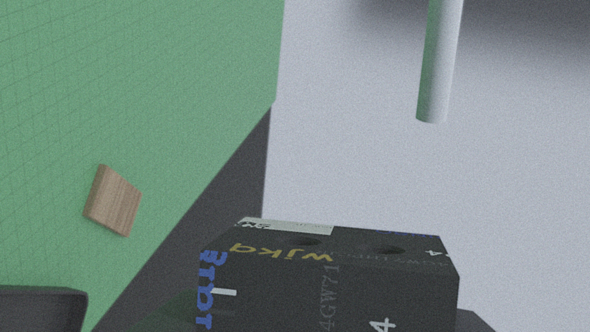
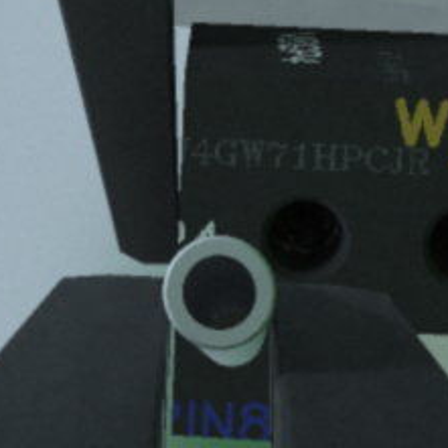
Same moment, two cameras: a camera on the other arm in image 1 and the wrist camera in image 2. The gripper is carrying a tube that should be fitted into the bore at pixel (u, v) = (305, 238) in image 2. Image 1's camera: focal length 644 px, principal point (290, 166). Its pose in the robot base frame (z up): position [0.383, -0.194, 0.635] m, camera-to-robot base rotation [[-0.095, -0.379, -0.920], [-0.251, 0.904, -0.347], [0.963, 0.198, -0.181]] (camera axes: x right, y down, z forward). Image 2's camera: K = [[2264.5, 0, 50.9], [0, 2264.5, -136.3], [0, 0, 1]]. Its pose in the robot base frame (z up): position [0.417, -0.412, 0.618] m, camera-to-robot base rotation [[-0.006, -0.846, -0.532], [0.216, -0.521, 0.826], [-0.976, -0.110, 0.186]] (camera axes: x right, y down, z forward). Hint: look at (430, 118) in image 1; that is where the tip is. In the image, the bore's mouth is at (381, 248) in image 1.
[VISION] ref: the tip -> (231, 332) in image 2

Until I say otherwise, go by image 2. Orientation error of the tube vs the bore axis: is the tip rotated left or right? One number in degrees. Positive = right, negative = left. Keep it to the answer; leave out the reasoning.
-0.7
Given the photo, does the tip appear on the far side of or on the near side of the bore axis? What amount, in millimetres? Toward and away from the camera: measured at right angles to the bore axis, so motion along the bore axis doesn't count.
Far side, 1.7 mm
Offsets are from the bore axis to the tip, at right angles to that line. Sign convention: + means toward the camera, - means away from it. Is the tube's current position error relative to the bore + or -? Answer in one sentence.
The error is -.
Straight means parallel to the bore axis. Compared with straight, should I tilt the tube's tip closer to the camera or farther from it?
Closer to the camera.
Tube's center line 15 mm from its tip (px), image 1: (440, 44)
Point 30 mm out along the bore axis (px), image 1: (394, 99)
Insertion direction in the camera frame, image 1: [-0.07, 0.99, 0.08]
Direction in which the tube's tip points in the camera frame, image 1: [-0.04, 0.92, 0.39]
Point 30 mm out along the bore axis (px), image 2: (313, 323)
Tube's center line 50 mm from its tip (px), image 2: (226, 316)
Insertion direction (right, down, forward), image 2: [0.09, -0.10, 0.99]
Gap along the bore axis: 26.8 mm
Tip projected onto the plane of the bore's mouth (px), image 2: (233, 256)
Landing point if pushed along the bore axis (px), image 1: (418, 250)
